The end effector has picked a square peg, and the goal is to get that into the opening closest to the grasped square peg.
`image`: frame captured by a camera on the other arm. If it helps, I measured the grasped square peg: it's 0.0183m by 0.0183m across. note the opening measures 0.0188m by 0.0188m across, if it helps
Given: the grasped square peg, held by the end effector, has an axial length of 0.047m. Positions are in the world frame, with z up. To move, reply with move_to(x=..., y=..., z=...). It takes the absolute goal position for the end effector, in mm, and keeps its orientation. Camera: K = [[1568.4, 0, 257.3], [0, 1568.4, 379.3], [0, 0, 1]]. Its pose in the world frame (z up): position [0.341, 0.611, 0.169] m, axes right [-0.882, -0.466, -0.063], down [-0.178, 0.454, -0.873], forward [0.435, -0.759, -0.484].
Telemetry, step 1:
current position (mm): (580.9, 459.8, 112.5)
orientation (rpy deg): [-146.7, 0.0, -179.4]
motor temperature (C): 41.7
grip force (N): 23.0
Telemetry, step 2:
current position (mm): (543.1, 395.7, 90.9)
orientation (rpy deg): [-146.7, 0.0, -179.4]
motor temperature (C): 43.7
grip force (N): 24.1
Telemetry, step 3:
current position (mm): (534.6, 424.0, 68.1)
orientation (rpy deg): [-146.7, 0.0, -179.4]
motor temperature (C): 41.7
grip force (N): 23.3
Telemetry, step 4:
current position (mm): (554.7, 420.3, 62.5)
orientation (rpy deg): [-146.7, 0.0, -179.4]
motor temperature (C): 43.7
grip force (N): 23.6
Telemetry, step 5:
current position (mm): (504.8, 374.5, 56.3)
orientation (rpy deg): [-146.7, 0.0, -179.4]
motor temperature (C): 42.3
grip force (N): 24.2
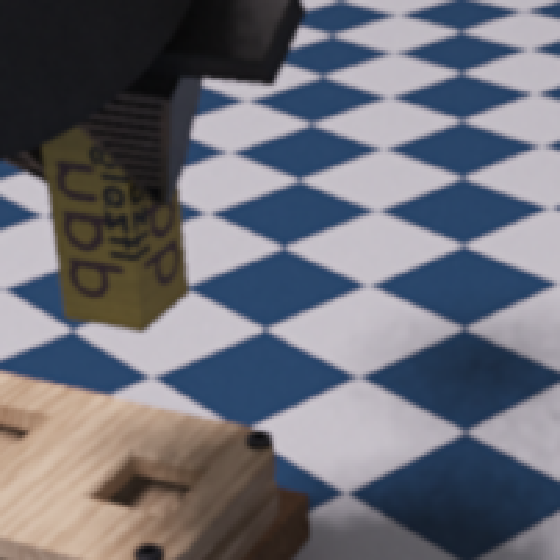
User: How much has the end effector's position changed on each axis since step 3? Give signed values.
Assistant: (-29.8, -49.5, -11.8)
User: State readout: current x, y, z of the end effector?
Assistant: (504.8, 374.5, 56.3)
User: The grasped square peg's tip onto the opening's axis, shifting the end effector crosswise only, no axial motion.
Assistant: move_to(x=505.4, y=373.8, z=56.3)
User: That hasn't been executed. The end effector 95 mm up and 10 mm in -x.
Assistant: move_to(x=494.8, y=374.5, z=151.3)
